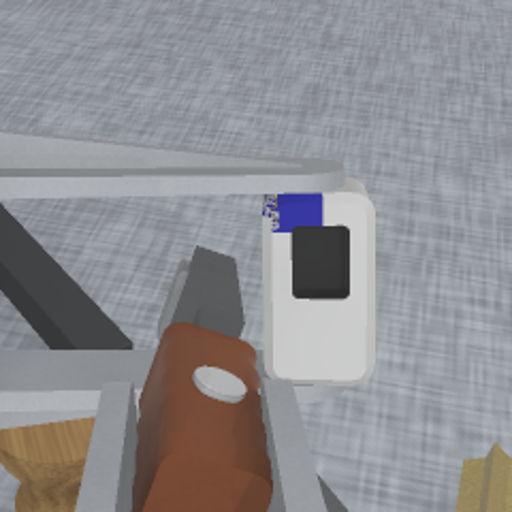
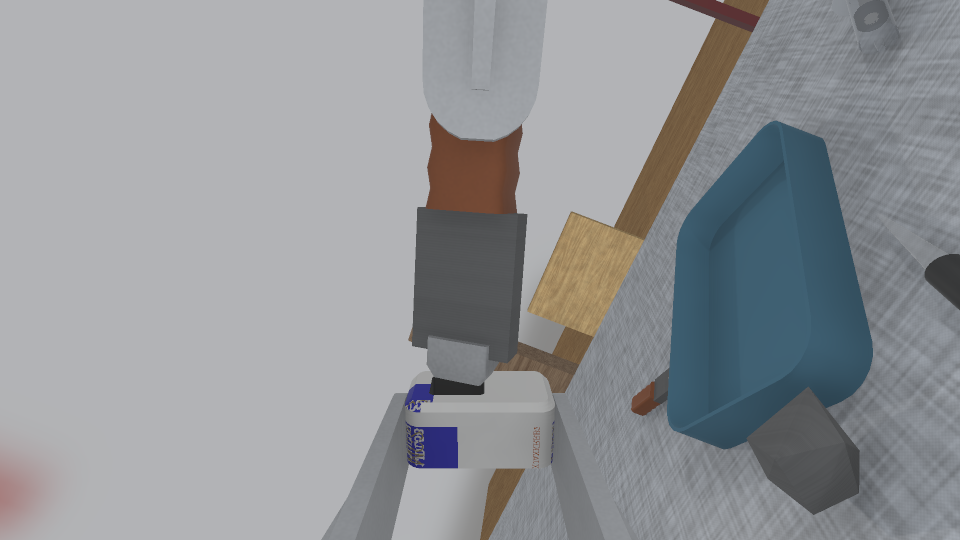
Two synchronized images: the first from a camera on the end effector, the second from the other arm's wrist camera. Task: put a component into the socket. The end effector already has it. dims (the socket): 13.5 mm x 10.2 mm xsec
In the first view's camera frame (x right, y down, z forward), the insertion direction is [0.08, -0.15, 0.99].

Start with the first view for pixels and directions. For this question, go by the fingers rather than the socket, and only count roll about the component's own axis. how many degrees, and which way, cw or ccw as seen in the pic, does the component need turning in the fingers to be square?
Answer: 20° ccw

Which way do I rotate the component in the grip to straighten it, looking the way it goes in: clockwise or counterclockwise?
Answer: counterclockwise

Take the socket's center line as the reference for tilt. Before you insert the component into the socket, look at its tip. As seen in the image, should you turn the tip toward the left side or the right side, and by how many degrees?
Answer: The right side, 5 degrees

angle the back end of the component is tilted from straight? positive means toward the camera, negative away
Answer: -3°

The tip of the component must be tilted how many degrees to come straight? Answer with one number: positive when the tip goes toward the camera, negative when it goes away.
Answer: -3°

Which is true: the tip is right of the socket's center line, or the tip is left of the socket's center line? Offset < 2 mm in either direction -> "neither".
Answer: left

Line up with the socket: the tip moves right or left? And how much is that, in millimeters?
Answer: 22.1 mm right

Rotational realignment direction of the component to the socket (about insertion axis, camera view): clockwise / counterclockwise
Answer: counterclockwise

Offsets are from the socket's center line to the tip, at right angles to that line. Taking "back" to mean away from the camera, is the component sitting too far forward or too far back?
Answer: too far back

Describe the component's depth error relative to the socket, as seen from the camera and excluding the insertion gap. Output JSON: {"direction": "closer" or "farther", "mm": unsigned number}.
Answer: {"direction": "farther", "mm": 3.6}
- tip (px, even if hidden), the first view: (195, 295)
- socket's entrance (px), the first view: (320, 262)
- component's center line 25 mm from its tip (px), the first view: (196, 354)
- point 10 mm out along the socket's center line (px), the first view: (323, 277)
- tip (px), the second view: (462, 375)
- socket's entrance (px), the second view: (457, 384)
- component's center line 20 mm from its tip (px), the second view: (468, 281)
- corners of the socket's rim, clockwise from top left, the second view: (433, 376), (483, 376), (483, 394), (429, 394)
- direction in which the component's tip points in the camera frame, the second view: [-0.06, 0.99, 0.16]
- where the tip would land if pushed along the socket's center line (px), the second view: (463, 433)
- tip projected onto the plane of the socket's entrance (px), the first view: (200, 274)
